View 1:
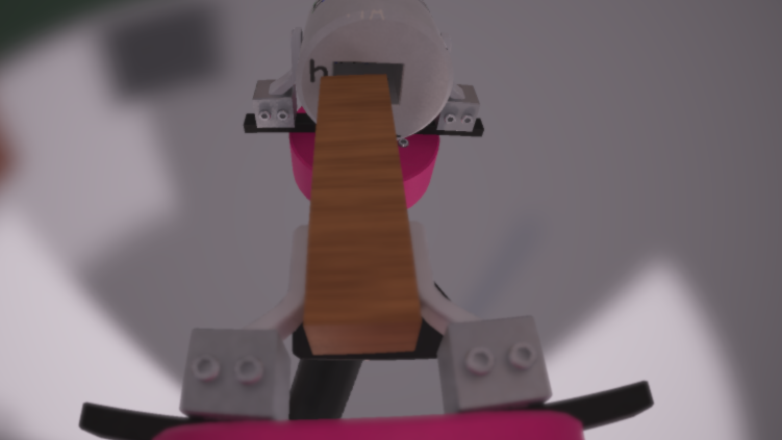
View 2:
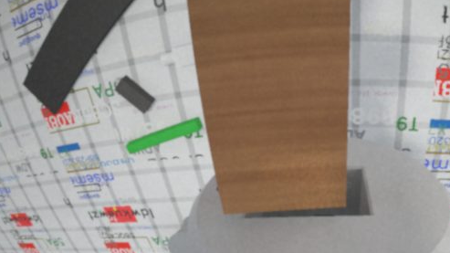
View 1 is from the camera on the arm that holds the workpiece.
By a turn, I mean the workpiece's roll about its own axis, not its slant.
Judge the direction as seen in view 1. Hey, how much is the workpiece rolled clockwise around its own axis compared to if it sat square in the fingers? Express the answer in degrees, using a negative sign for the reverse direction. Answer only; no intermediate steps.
0
